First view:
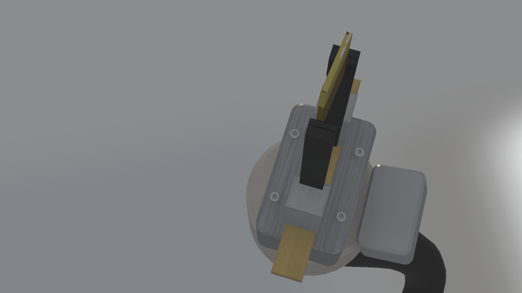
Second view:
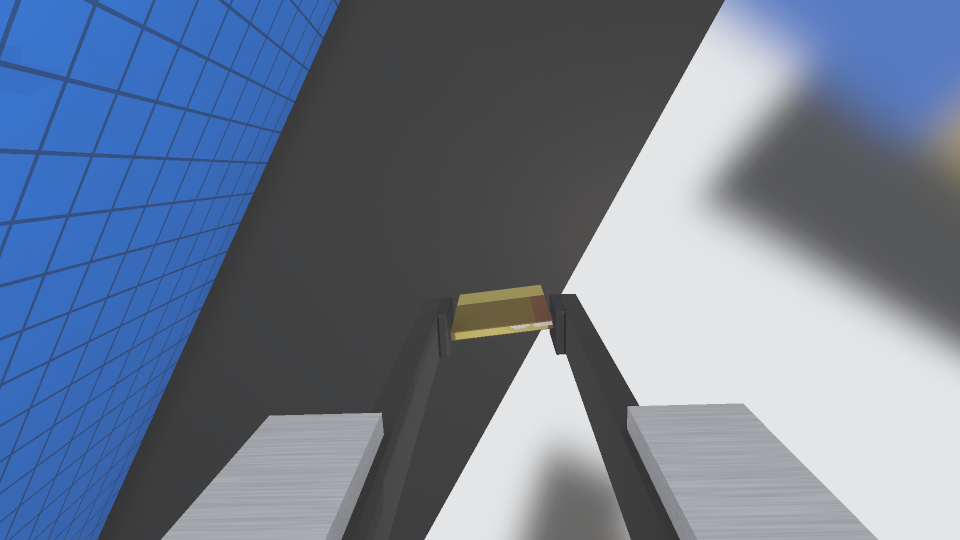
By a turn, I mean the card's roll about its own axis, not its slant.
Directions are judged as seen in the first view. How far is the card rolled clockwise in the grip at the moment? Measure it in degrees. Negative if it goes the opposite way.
+6

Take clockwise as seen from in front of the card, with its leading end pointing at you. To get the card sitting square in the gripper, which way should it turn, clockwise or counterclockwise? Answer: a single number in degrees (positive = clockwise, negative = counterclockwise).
-6

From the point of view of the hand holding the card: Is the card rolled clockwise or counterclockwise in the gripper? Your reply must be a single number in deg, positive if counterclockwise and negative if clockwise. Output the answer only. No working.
+6
